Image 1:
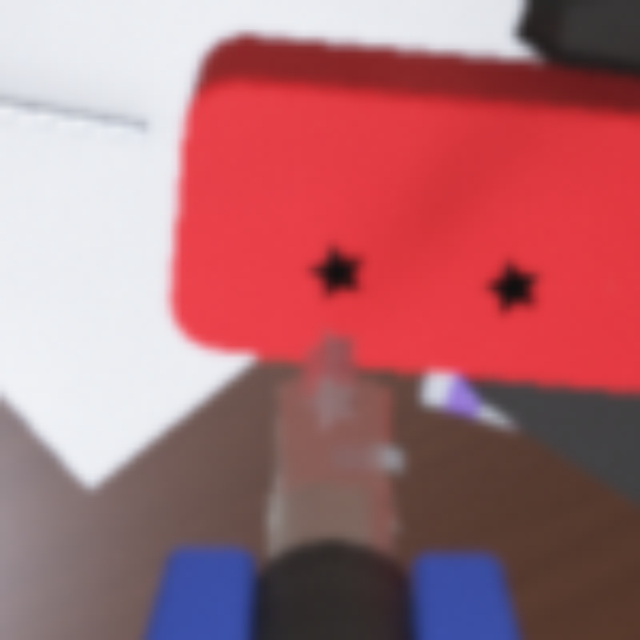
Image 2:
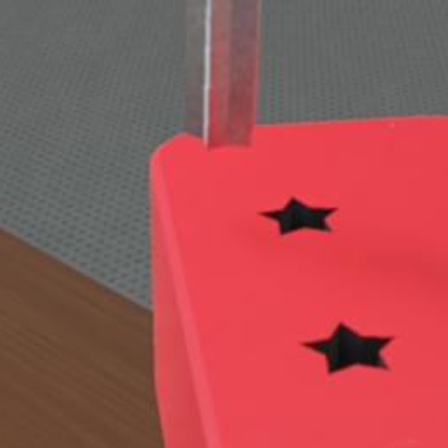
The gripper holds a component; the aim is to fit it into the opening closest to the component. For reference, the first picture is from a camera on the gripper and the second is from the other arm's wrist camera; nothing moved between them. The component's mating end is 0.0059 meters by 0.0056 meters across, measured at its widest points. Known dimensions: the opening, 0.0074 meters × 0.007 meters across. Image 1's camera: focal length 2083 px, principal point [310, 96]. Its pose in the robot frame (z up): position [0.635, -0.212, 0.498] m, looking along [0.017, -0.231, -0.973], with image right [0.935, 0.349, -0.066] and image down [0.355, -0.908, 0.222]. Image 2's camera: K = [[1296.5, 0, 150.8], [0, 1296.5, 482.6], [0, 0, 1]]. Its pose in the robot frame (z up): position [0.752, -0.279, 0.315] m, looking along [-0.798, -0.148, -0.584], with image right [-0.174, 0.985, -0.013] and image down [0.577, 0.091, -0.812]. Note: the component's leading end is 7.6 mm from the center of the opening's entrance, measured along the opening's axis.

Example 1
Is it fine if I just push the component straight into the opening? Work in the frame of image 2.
Not yet. Twist the component 4 deg clockwise, as seen from its rear end. Move the component 6.6 mm right and 1.2 mm away from the camera. Then guide it straight in.

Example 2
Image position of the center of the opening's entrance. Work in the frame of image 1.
[338, 272]

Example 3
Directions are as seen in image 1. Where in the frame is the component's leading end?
[332, 349]

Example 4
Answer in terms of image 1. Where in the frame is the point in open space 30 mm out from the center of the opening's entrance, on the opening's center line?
[339, 367]

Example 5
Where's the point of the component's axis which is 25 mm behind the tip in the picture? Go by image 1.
[332, 434]

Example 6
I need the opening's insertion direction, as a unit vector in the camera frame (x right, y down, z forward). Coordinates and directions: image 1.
[0.01, -0.24, 0.97]

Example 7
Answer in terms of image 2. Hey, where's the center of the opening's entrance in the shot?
[300, 216]

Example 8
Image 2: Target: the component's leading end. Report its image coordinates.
[222, 137]

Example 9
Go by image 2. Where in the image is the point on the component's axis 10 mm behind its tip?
[226, 12]

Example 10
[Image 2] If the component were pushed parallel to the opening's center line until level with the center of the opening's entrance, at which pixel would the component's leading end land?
[221, 221]

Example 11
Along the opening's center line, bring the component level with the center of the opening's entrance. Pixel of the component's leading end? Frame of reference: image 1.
[332, 326]

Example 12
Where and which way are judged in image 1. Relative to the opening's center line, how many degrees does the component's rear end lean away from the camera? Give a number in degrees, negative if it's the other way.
-1
